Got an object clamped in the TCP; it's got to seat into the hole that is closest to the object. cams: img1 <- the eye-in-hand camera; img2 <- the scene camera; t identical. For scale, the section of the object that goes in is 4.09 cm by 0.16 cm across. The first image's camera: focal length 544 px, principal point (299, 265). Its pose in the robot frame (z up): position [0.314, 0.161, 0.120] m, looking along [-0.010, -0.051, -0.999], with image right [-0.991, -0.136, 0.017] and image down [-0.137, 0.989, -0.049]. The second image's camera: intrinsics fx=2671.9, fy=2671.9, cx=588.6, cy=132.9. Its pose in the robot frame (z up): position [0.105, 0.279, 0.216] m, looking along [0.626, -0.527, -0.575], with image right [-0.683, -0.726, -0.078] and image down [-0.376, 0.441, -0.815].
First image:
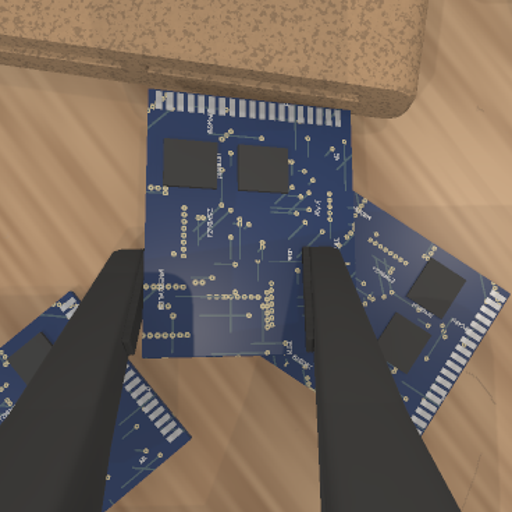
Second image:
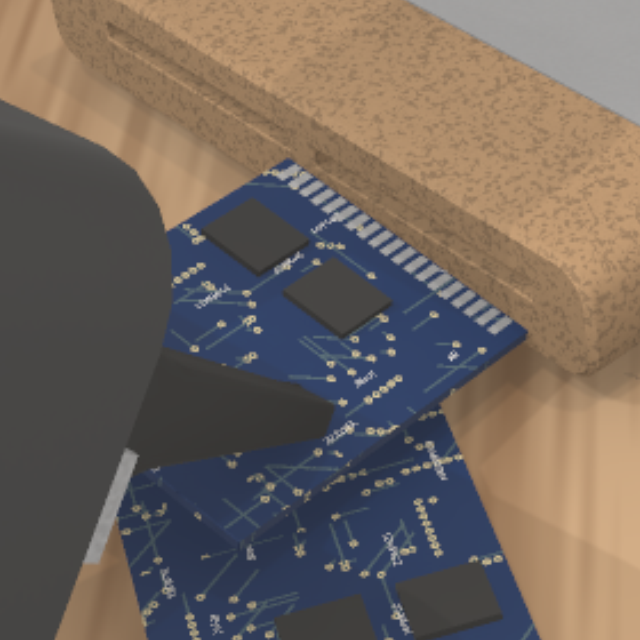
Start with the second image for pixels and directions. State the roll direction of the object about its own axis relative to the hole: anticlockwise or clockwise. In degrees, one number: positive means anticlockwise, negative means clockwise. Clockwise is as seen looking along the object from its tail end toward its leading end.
-15
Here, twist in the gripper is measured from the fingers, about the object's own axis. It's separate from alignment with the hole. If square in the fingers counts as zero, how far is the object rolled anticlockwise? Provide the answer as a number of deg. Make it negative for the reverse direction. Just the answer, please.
-14
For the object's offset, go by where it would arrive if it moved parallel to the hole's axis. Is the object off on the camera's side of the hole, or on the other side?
the other side
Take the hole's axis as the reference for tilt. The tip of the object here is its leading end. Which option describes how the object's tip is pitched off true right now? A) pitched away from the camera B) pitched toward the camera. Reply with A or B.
A
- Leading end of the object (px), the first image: (253, 101)
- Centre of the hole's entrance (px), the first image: (252, 83)
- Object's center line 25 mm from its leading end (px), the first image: (254, 223)
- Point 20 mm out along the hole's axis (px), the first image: (238, 183)
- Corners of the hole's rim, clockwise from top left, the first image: (143, 65), (359, 95), (358, 101), (148, 71)
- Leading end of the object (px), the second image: (405, 245)
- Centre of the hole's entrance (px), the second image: (417, 221)
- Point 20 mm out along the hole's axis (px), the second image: (293, 296)
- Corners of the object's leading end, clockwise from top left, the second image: (290, 157), (528, 329), (526, 338), (289, 166)
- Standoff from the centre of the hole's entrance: 3 mm
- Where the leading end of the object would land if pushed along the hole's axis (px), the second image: (421, 236)
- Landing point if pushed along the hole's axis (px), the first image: (255, 88)
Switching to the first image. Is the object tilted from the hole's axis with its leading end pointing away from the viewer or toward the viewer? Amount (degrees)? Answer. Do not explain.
6 deg away
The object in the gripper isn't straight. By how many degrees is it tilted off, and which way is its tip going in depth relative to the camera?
6°, tip away from the camera
